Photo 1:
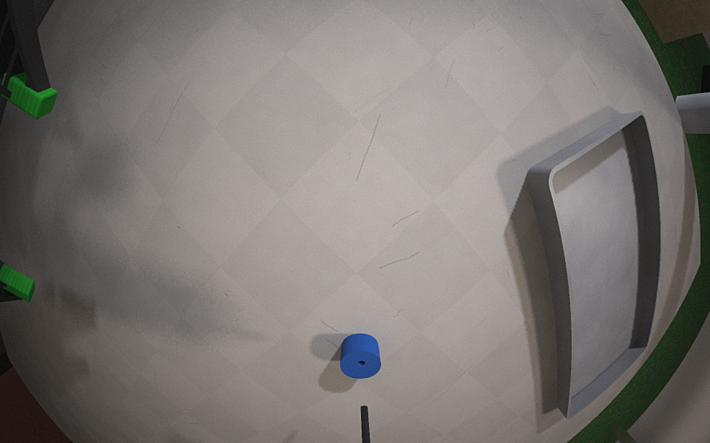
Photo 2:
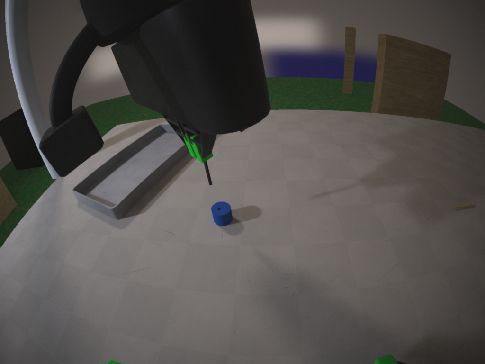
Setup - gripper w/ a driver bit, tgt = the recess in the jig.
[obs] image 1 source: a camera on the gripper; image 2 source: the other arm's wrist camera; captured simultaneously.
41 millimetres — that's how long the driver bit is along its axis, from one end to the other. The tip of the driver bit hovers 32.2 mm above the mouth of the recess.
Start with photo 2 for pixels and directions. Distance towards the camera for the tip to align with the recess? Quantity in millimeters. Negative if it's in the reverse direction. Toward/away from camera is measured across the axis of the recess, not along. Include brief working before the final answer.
Photo 2: tip at (210, 184), recess at (219, 208)
Photo 1: tip at (364, 407), recess at (361, 363)
Let g be the gap along the axis, d the offset away from photo 2's camera, and s the offset to the right in photo 2
s ≈ -3.3 mm
In photo 2 it looks 22.6 mm out along the axis: 0.73 g + 0.68 d + 0.01 s = 22.6
In photo 1 it looks 0.3 mm across the axis (right is positive): 0.86 d - 0.52 s = 0.3
Solving: g = 32.5 mm, d = -1.6 mm
Final answer: -1.6

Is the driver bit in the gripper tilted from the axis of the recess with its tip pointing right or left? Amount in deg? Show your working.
Tip at (210, 184)
20 mm back along its center line: (206, 165)
If it were straight, that would be at (207, 165)
The difference has a component of 0.9 px left
At about 1.19 px/mm, that's 0.9 / 1.19 = 0.8 mm
Its rear end leans asin(0.8 / 20) = 2° that way, so its tip points right
Final answer: Right, 2°

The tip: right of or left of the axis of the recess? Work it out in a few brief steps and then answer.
Tip at (210, 184), recess at (219, 208)
Gap along the axis ≈ 32.2 mm
Pushed straight in, it lands at (216, 210)
Its miss has a component of 3.4 px left
Scale that way ≈ 1.02 px/mm
Offset = 3.4 / 1.02 = 3.3 mm
Final answer: Left

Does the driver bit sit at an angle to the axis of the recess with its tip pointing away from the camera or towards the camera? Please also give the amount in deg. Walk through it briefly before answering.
Tip at (210, 184)
20 mm back along its center line: (206, 165)
If it were straight, that would be at (207, 165)
The difference has a component of 0.1 px towards the camera
At about 0.62 px/mm, that's 0.1 / 0.62 = 0.2 mm
Its rear end leans asin(0.2 / 20) = 1° that way, so its tip points away from the camera
Final answer: Away, 1°

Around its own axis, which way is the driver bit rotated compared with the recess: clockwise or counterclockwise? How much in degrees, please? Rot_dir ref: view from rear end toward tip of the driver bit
Can't tell exactly from this view: somewhere between 26° clockwise and 20° counterclockwise. I'd look again from closer, or from another side.
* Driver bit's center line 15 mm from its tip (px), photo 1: (365, 436)
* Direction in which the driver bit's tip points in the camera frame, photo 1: [-0.01, -0.14, 0.99]
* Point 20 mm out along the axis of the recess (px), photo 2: (216, 193)
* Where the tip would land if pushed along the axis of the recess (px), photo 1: (361, 357)
